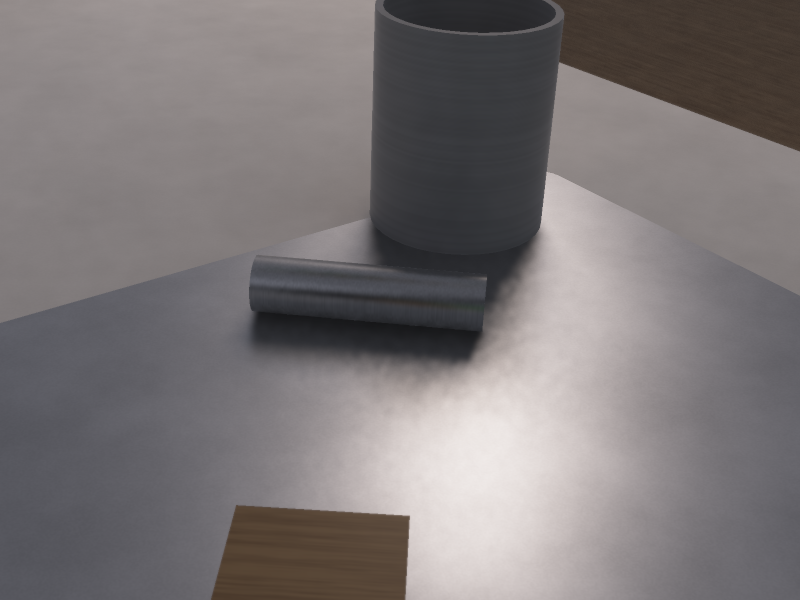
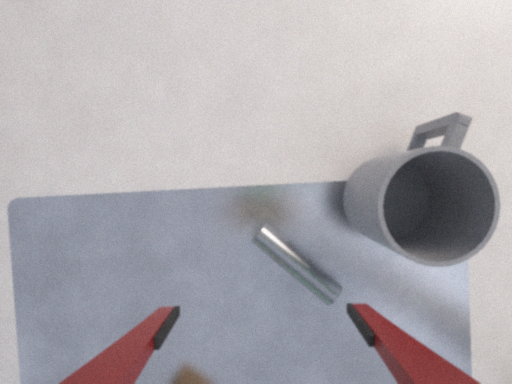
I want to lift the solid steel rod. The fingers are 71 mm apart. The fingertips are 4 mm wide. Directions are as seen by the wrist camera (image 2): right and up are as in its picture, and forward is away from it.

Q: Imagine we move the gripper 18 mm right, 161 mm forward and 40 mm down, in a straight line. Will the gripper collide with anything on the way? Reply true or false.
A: false

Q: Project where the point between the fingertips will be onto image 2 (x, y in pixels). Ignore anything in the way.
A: [279, 293]
